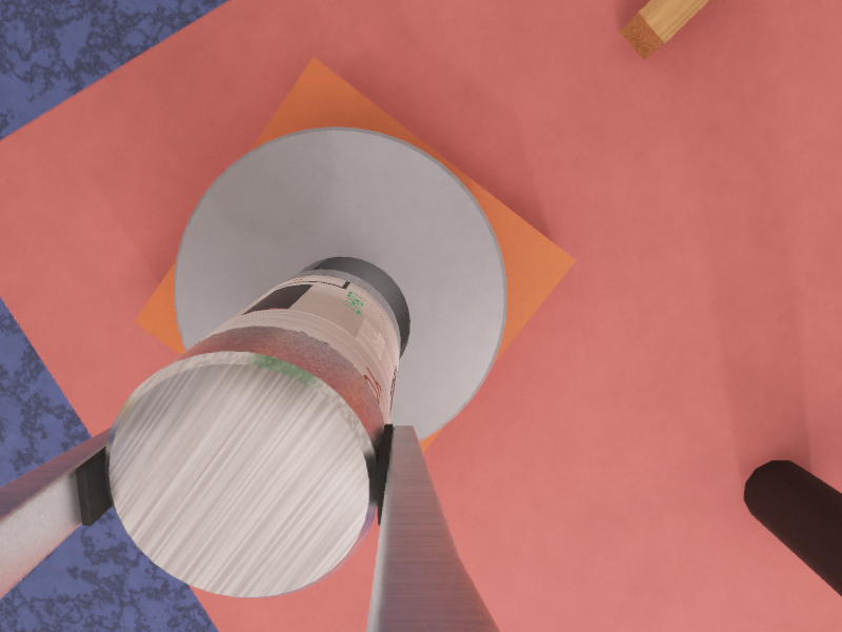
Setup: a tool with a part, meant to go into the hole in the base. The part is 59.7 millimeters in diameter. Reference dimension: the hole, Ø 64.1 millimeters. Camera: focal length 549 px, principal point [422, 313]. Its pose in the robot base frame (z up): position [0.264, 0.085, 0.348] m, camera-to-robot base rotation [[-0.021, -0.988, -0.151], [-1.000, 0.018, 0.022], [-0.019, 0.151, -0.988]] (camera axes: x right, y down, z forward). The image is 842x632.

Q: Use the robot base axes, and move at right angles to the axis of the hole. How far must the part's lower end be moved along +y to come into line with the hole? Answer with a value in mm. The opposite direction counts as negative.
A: -0.1

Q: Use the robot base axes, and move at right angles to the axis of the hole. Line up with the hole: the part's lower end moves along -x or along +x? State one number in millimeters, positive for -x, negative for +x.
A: -0.4

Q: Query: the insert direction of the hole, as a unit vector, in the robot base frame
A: [0.00, 0.00, -1.00]

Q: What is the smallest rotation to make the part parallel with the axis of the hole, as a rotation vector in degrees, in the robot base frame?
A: [-1, 5, 0]

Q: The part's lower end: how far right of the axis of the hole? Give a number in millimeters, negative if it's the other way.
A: -0.1

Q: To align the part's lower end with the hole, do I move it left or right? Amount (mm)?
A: Right, 0.1 mm

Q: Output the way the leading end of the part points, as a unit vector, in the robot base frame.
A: [0.09, 0.01, -1.00]

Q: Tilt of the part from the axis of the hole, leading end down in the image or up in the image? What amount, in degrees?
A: Up, 5°

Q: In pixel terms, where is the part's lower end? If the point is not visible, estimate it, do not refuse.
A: [327, 340]

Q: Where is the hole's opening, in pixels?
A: [343, 323]

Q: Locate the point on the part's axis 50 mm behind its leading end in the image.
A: [300, 385]

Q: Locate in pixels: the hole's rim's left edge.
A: [277, 323]

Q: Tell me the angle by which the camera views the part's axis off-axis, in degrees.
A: 19°

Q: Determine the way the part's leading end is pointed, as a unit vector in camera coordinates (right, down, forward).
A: [0.00, -0.24, 0.97]

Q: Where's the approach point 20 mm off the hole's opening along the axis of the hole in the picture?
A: [336, 331]

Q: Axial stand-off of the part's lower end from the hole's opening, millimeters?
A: Unclear from nearly end-on: about 33 to 60 mm. A side view would help.

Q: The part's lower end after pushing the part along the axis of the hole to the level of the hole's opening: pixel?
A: [343, 324]
